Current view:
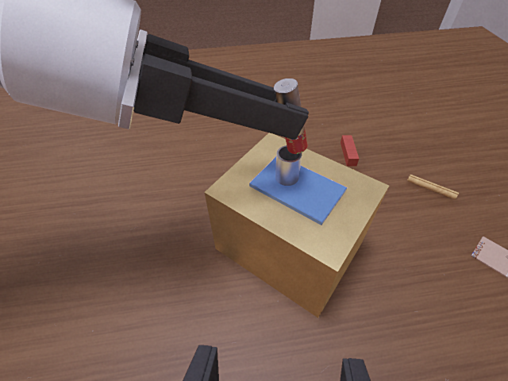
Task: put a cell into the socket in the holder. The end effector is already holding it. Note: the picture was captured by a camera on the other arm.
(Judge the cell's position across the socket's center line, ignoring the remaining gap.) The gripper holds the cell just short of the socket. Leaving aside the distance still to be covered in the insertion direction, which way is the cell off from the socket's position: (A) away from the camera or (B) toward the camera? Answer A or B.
A
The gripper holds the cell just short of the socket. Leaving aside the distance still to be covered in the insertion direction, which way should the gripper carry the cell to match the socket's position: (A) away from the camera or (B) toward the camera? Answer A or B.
B
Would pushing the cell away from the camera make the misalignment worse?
Yes
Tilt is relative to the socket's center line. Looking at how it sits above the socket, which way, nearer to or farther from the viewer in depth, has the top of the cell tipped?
Toward the viewer
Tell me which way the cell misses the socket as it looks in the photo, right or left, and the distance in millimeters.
Right, 7 millimeters
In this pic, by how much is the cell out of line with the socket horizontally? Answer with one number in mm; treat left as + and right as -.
-7 mm
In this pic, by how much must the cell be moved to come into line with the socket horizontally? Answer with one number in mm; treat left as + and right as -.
+7 mm
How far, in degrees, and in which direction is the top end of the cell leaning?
13° to the left
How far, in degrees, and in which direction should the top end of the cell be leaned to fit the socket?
13° to the right
